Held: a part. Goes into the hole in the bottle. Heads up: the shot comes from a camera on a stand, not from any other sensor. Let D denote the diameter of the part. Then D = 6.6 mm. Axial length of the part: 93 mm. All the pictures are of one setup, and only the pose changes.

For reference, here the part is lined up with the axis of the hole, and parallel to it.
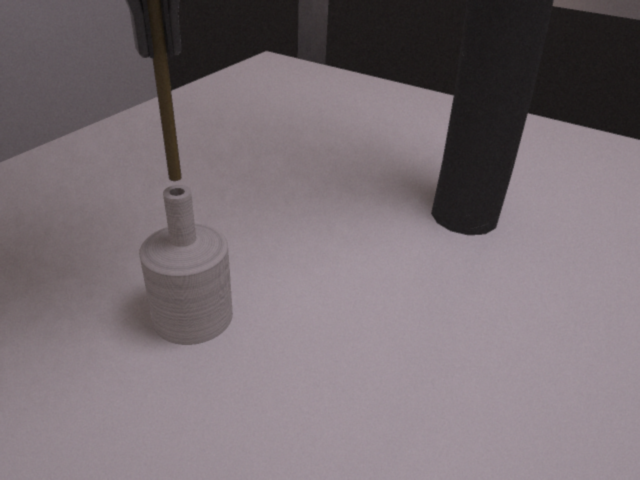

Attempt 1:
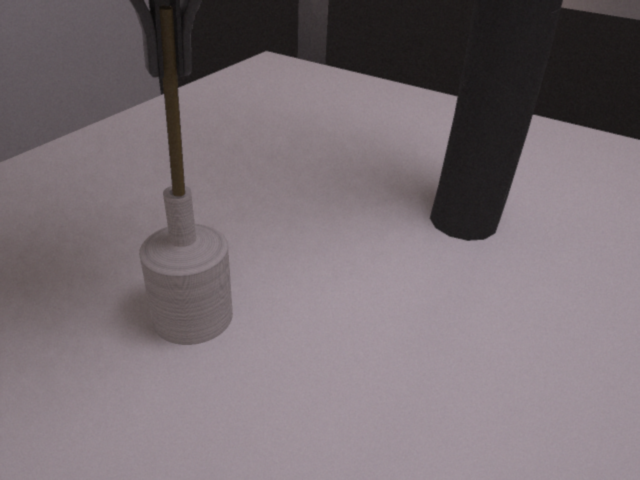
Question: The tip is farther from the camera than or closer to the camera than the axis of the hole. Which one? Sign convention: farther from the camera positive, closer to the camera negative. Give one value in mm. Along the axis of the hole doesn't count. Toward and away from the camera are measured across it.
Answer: -3.6
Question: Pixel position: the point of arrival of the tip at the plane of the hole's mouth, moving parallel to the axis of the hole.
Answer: [179, 195]
